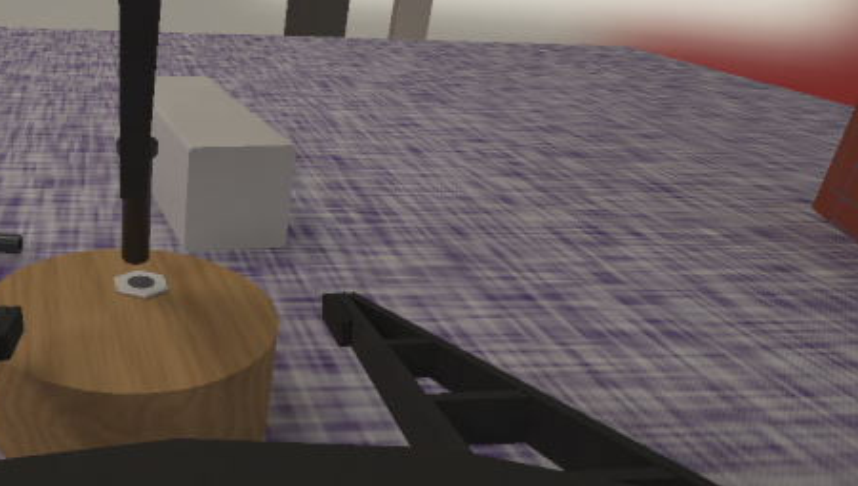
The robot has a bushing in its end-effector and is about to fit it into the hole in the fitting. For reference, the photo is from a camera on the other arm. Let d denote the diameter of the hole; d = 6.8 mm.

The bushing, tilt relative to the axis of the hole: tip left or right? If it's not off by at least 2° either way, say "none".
none
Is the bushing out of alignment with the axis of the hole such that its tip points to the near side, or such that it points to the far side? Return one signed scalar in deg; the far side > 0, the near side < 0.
11.7
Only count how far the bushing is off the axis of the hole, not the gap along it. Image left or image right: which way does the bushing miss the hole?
Image left
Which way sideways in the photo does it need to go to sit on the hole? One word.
right
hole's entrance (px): (141, 282)
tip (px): (135, 256)
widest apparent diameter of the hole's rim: 28 px
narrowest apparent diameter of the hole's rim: 13 px
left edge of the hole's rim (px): (127, 281)
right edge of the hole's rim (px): (155, 282)
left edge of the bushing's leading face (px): (121, 255)
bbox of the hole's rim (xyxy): [127, 275, 155, 288]
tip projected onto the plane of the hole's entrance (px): (134, 282)
